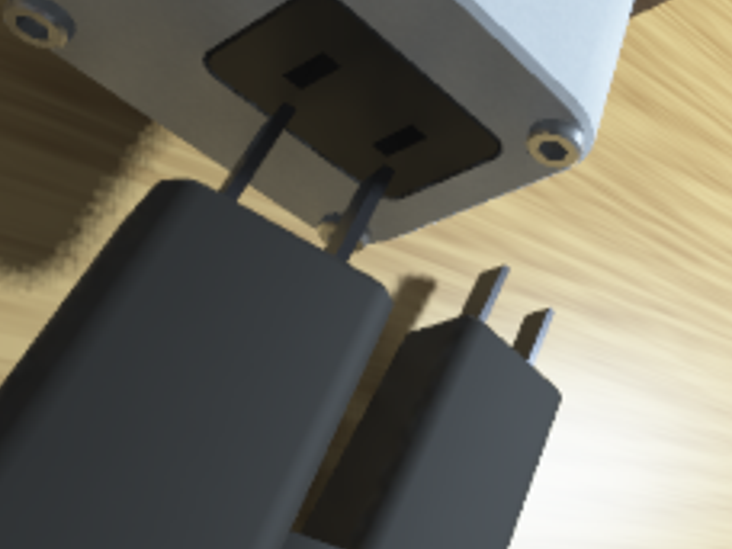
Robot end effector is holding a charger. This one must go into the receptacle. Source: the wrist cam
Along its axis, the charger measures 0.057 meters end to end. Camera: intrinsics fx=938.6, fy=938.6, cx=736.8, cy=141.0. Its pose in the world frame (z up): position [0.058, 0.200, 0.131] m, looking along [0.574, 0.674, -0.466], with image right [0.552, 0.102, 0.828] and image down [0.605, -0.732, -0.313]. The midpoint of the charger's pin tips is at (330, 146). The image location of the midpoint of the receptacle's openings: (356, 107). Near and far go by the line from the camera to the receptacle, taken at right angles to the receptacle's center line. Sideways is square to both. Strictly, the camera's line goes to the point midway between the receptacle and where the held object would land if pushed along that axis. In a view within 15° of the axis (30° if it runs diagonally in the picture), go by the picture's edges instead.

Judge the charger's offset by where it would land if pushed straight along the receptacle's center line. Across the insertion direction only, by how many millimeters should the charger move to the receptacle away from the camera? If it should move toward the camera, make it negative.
-6.0 mm

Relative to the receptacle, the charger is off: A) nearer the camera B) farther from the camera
B

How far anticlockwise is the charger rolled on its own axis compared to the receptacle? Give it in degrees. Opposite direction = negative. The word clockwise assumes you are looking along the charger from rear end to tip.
11.5

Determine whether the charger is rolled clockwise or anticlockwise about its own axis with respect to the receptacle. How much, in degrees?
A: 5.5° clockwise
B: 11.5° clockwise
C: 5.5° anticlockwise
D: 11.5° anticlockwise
D

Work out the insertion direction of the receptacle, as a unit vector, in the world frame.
[0.00, 1.00, 0.00]

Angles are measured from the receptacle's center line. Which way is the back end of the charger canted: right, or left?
It's canted left.

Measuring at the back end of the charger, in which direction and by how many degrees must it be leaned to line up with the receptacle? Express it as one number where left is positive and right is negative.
-2.0°

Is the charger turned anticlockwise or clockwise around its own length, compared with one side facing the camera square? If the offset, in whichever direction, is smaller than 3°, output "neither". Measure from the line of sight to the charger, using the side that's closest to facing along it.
Clockwise

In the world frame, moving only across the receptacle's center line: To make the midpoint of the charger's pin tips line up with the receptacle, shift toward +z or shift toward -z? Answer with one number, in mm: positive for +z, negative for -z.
5.7

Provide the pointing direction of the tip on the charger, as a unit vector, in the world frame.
[0.02, 1.00, 0.05]

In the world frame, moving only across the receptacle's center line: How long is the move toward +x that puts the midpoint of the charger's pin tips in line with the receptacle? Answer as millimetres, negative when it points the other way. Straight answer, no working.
-1.8

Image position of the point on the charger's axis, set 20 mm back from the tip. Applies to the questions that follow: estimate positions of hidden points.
(245, 290)

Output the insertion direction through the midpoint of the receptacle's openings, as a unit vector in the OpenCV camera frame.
[0.10, -0.73, 0.67]

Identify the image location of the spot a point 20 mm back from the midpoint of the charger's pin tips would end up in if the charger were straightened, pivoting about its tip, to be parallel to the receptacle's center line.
(253, 290)

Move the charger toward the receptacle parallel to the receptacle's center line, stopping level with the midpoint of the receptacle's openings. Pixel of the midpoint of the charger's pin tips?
(337, 132)
